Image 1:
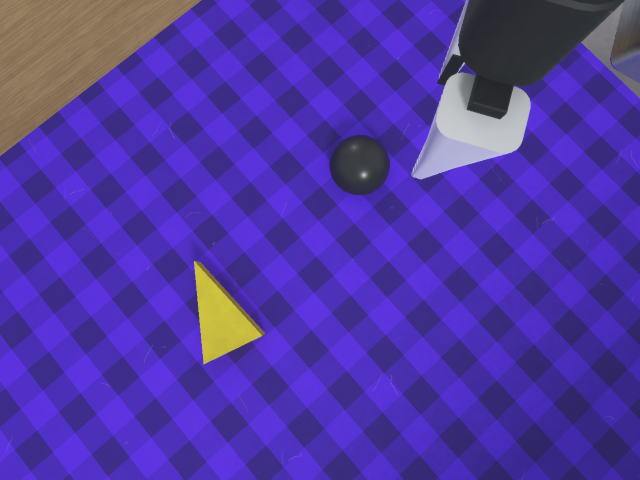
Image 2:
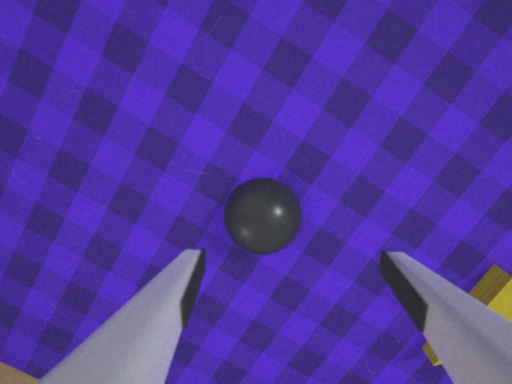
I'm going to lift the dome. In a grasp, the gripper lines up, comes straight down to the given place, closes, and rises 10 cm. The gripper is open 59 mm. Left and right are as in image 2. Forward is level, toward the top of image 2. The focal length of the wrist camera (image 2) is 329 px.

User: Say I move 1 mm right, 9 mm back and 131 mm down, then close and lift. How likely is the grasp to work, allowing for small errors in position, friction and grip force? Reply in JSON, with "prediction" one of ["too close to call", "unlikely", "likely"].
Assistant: {"prediction": "unlikely"}
